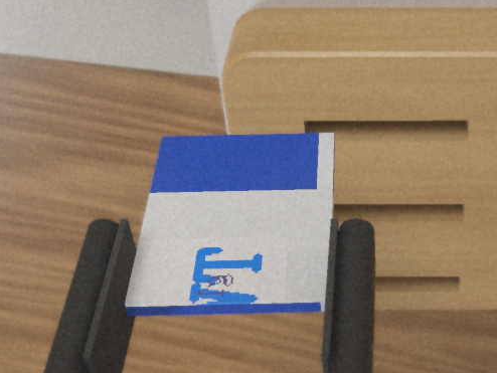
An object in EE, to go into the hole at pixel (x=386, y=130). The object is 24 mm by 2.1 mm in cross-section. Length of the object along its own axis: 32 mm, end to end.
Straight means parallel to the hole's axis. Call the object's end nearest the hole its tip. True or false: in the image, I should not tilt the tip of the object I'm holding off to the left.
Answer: True
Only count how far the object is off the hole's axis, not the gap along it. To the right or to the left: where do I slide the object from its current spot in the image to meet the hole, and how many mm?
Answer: To the right, 20.1 mm
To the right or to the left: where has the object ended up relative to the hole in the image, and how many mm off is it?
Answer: To the left, 20.1 mm
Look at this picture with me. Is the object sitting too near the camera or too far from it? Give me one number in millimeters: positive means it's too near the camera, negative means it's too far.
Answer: +6.3 mm
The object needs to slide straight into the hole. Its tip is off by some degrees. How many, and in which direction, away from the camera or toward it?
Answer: 2.1 degrees, toward the camera.
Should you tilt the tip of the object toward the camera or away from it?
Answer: away
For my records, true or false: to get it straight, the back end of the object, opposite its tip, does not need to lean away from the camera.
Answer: True
